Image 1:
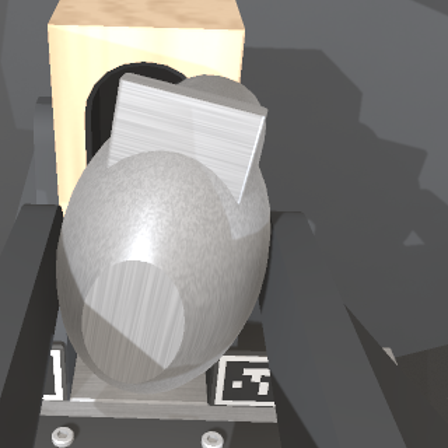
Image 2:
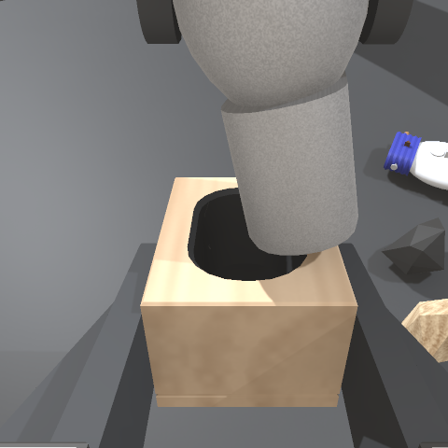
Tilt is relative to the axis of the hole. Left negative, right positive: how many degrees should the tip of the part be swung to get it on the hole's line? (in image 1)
-12°
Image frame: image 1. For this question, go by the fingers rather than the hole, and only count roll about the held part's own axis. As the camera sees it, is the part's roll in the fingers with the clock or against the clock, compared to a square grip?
with the clock
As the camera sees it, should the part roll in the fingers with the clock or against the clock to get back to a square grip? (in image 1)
against the clock
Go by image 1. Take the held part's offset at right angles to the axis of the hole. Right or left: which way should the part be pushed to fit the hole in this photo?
It should be pushed to the left.
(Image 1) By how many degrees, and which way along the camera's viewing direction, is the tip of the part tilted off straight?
6° away from the camera
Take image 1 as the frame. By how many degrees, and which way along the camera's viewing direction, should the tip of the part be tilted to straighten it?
6° toward the camera
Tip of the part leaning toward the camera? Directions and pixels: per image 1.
No
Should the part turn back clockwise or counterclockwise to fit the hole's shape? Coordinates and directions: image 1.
counterclockwise
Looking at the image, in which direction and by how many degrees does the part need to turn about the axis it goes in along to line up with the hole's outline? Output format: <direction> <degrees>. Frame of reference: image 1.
counterclockwise 9
